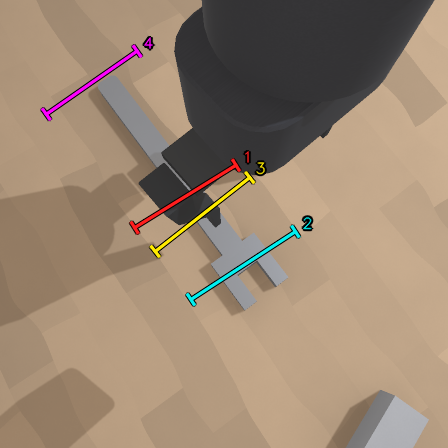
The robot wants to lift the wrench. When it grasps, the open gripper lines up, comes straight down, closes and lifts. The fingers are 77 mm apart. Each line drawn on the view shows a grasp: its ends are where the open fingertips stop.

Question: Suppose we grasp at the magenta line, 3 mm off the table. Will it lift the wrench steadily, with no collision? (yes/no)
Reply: no

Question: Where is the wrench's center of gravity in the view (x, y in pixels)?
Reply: (188, 191)
